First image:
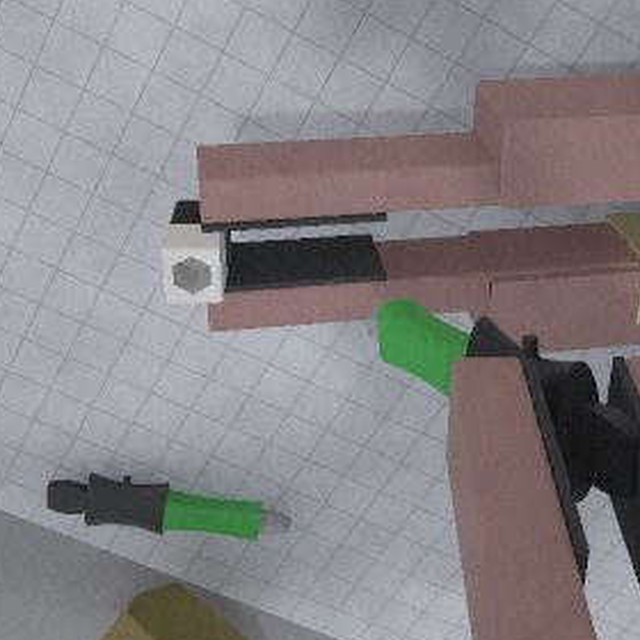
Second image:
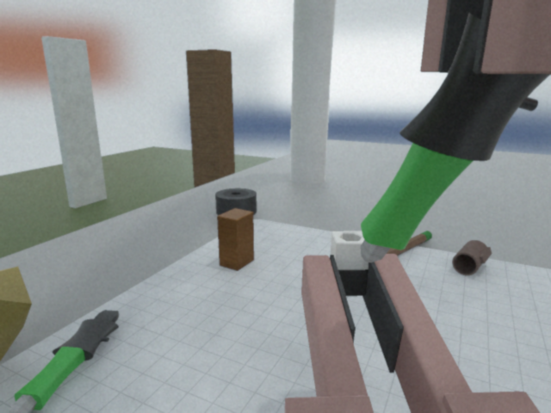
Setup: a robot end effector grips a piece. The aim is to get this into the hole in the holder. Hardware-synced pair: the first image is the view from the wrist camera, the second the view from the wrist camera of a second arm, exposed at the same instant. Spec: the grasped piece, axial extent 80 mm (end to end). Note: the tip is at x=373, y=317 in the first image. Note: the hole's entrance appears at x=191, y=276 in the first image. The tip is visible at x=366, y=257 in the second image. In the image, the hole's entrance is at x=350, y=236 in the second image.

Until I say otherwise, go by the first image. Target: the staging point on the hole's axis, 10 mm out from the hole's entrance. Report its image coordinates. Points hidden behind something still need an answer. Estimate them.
x=185, y=301

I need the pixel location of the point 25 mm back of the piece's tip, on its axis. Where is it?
x=435, y=352

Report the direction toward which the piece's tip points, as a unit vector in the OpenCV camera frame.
[-0.46, -0.20, 0.86]

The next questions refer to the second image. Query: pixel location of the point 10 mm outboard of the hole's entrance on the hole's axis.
x=352, y=212

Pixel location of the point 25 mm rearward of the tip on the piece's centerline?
x=408, y=198

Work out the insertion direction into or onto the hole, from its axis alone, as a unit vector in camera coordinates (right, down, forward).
[0.00, 0.94, 0.33]

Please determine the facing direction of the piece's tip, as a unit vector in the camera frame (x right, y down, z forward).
[-0.26, 0.69, 0.68]

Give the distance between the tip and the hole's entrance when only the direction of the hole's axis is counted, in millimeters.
9.9

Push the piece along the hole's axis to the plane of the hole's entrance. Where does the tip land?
x=364, y=286

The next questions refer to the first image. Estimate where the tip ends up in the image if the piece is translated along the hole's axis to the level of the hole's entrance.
x=372, y=292

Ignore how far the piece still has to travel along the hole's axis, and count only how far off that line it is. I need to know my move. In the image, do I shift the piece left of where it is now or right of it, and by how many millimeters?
Left of it, 38.1 mm

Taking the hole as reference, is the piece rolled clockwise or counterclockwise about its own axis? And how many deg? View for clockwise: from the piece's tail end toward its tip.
0.3 degrees counterclockwise

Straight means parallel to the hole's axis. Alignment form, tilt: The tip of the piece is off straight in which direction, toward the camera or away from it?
The tip is off straight by 18.2° away from the camera.

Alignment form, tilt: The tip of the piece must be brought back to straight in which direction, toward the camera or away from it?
The tip must be brought back 18.2° toward the camera.

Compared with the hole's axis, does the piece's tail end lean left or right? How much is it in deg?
23.2 degrees right

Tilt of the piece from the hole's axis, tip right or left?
left
